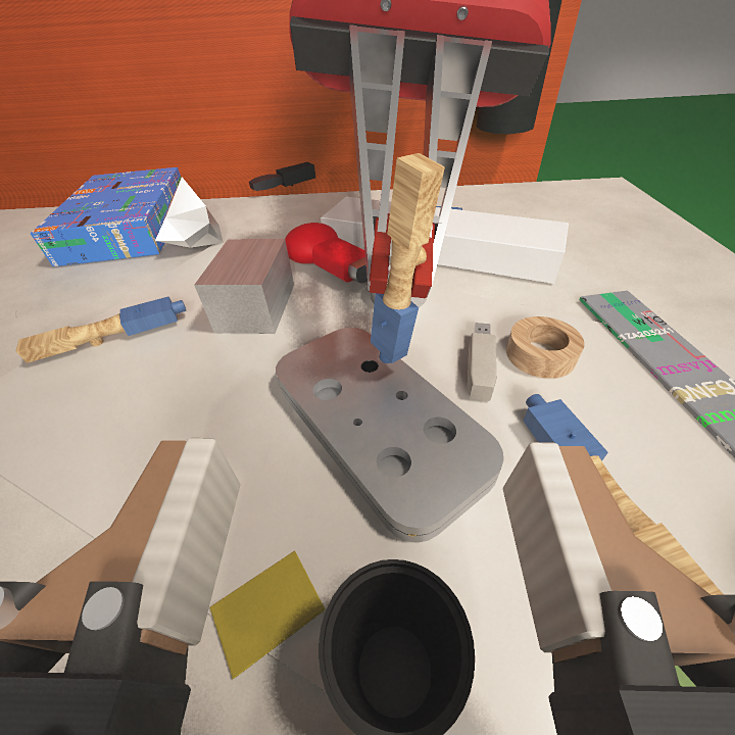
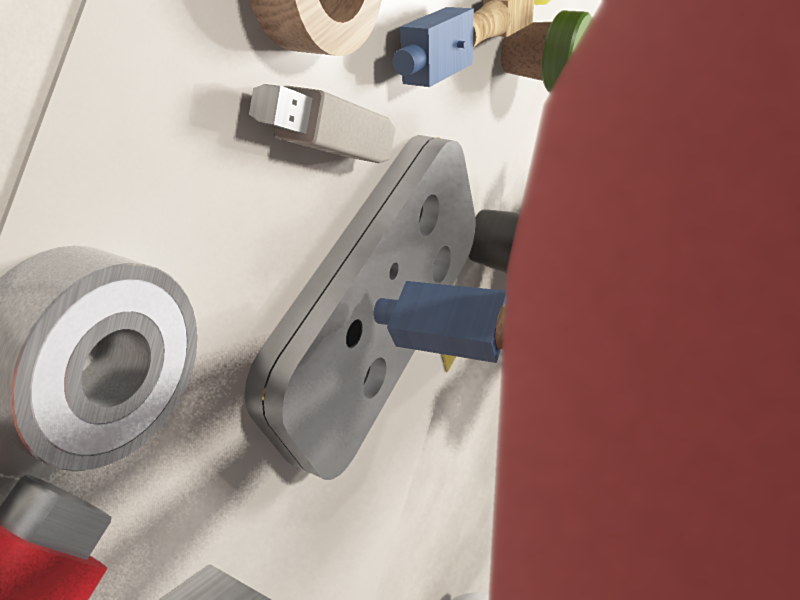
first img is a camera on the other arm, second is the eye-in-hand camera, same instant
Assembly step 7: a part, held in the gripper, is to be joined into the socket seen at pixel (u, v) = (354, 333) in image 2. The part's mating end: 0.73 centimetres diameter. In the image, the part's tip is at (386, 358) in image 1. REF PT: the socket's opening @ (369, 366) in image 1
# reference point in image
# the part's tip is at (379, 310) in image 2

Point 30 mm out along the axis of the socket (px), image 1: (366, 316)
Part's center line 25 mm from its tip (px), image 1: (393, 318)
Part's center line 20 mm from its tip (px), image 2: (447, 319)
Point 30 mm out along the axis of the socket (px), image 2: (449, 364)
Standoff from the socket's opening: 6.4 mm
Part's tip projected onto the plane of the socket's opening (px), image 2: (359, 304)
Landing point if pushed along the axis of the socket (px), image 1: (386, 367)
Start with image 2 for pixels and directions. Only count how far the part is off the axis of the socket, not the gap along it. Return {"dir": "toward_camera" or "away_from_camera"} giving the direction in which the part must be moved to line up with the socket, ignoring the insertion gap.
{"dir": "away_from_camera"}
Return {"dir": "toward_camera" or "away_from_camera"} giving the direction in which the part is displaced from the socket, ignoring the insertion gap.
{"dir": "toward_camera"}
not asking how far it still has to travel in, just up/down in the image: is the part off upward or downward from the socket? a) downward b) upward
b
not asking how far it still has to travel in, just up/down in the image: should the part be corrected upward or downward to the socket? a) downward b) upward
a
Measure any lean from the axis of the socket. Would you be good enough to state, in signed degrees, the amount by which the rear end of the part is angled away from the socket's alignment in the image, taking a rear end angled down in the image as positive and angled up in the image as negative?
-8.6°
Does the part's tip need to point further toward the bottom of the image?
No
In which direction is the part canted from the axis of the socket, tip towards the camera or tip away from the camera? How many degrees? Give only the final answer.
2.0° towards
